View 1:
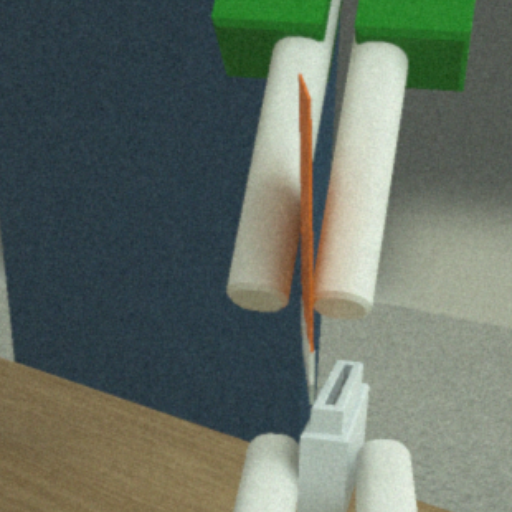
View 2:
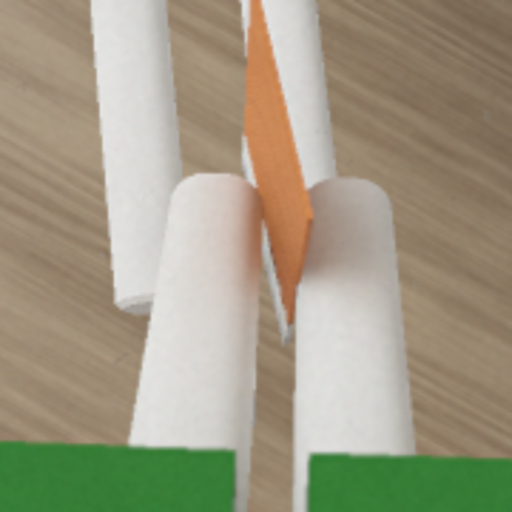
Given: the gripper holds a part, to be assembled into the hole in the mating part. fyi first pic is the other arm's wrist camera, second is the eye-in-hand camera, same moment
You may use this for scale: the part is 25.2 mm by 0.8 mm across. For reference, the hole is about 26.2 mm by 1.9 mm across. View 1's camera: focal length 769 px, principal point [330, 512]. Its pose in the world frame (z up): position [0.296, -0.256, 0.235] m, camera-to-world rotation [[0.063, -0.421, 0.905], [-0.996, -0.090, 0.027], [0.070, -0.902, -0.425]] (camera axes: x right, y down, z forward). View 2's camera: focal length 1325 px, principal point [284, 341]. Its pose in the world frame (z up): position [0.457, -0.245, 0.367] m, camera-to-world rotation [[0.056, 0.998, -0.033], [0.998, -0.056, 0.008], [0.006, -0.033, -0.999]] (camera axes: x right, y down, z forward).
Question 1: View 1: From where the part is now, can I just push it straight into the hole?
Not yet. Swing the part's tail end 3° right and 9° away from the camera, pivoting on its tip. Turn it 14° clockwise, as seen from its tail end. Move the part 6.3 mm right and 4.6 mm away from the camera. Then slide it straight in.
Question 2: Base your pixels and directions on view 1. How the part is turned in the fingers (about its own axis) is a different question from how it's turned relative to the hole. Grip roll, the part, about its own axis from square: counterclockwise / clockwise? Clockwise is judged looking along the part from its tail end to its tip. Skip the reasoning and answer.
counterclockwise
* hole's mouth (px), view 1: [339, 382]
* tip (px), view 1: [307, 372]
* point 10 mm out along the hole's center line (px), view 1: [343, 331]
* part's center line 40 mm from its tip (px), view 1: [305, 143]
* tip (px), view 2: [265, 251]
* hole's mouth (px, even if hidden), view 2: [222, 295]
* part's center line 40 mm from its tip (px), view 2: [277, 128]
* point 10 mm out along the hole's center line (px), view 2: [218, 285]
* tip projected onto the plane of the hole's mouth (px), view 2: [265, 255]
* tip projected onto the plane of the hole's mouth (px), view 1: [307, 387]
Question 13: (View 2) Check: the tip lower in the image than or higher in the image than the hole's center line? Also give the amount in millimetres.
higher, 5.2 mm
